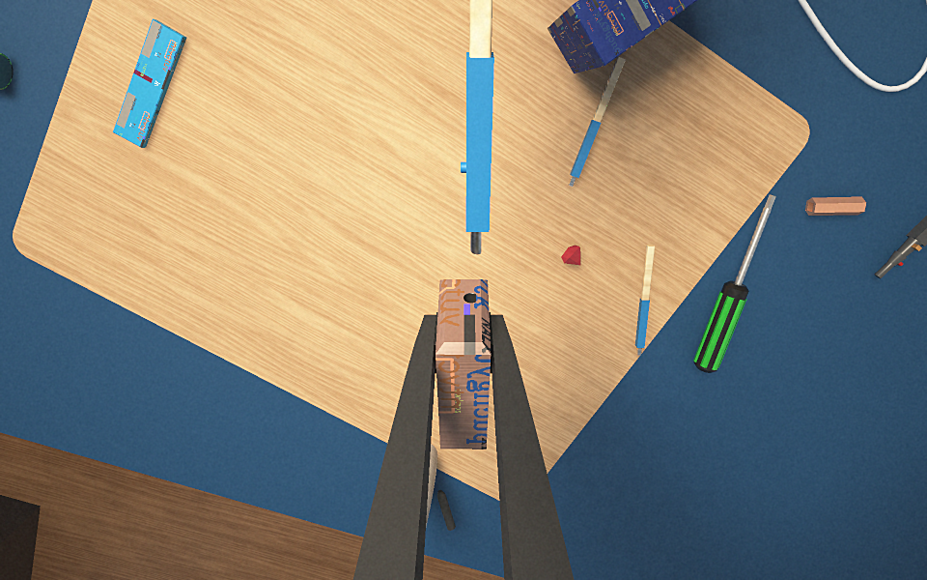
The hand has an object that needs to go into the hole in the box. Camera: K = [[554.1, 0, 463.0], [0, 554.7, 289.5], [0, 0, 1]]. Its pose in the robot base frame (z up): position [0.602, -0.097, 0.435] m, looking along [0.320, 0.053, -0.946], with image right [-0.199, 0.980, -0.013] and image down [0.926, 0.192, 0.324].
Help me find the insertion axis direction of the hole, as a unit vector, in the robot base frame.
[0.91, 0.18, -0.38]
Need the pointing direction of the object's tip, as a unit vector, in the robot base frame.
[0.95, 0.19, -0.26]
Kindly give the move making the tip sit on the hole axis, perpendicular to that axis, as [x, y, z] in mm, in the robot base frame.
[-0.7, -1.7, -2.5]
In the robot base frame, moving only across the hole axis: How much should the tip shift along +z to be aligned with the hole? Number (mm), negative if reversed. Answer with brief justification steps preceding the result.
Move right ≈ -1.5 mm, along [-0.19, 0.98, 0.01]
Move to the far side ≈ 2.7 mm, along [-0.38, -0.06, -0.92]
z: -1.5 × 0.01 + 2.7 × -0.92 = -2.5 mm
Final answer: -2.5
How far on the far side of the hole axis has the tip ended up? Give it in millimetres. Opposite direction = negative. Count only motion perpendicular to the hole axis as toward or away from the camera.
-2.7
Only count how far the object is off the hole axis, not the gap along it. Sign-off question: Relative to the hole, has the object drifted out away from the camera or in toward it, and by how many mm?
In toward the camera, 2.7 mm
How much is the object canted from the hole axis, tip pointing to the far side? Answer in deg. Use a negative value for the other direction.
-8
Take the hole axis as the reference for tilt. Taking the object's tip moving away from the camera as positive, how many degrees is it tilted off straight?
-8°
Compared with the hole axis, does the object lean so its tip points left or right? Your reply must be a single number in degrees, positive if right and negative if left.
0
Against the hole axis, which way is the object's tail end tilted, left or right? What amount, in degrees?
0 degrees
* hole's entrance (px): (471, 297)
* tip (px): (477, 251)
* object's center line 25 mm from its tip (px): (478, 163)
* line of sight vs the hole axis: 48 degrees
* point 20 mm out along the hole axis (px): (471, 244)
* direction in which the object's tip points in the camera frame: [0.00, 0.83, 0.55]
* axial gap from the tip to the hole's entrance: 19.5 mm
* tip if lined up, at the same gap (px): (471, 245)
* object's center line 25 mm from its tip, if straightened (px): (478, 169)
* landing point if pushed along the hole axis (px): (476, 303)
